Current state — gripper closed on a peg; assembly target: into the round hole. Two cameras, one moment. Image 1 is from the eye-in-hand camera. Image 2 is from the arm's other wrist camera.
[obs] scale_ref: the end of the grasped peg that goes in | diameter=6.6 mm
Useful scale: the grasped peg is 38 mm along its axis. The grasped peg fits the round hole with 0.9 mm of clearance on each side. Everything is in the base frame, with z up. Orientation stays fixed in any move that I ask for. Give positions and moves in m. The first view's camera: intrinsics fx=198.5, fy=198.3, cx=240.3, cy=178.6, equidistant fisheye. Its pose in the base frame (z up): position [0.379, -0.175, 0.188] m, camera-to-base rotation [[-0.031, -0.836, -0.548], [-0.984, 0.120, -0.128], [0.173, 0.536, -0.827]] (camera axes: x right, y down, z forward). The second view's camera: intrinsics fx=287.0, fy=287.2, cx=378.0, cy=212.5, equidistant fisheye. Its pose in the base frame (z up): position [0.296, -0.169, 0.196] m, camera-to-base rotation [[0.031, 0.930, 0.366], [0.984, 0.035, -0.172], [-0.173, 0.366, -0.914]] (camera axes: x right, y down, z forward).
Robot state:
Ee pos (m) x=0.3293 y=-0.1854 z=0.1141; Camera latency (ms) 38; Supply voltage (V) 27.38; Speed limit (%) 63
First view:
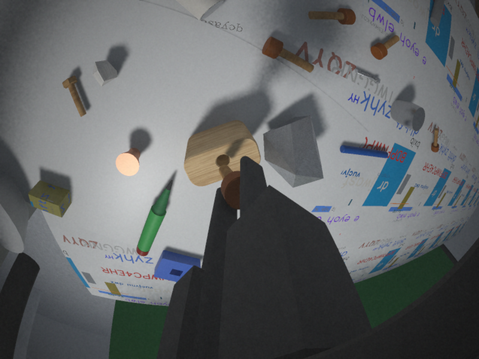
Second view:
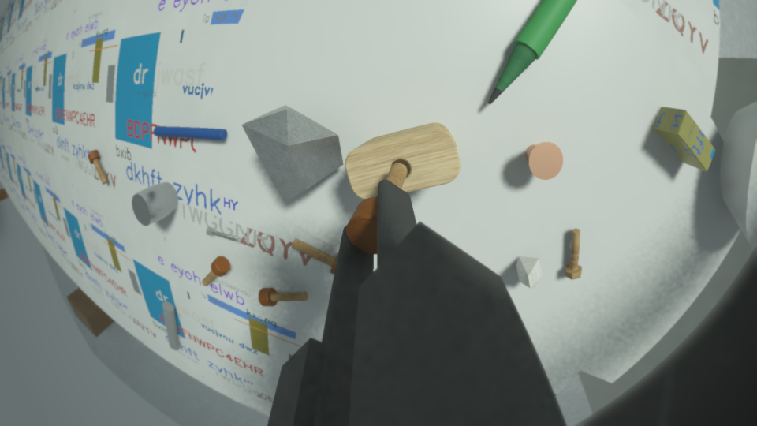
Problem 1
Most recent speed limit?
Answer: 63%
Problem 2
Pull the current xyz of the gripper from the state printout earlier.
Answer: x=0.3293 y=-0.1854 z=0.1141
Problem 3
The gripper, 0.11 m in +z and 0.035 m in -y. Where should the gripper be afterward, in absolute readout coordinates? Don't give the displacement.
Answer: x=0.3293 y=-0.2204 z=0.2241
